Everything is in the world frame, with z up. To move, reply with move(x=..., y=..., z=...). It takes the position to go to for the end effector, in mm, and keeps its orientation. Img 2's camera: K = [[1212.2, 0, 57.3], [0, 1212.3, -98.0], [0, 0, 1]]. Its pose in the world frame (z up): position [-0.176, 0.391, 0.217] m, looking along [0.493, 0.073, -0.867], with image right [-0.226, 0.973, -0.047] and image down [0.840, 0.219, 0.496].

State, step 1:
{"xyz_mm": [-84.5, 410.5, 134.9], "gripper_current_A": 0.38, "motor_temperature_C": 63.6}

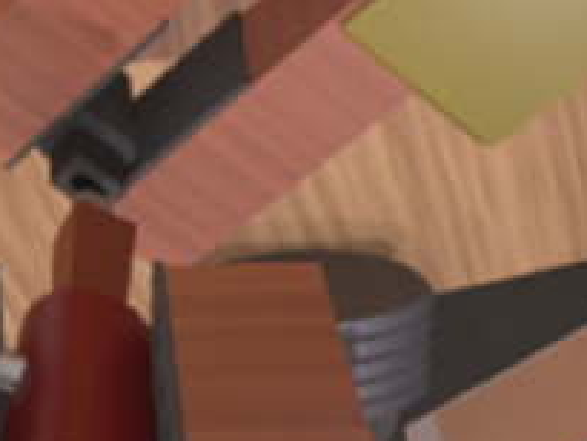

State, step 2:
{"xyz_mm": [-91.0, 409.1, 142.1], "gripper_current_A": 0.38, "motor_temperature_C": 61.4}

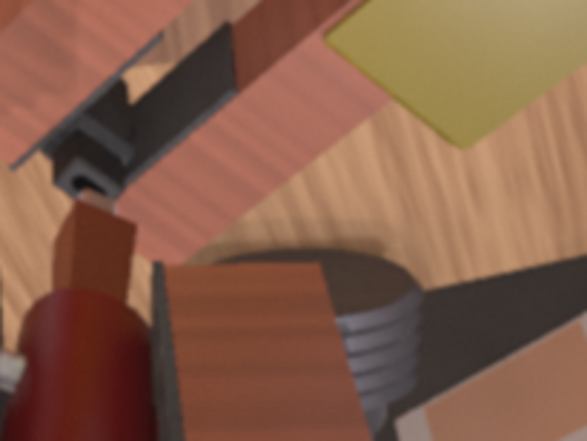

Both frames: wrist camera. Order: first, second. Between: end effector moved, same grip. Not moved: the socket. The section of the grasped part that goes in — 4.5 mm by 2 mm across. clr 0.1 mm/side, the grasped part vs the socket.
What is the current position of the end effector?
[-91.0, 409.1, 142.1]
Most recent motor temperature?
61.4 C
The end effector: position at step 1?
[-84.5, 410.5, 134.9]
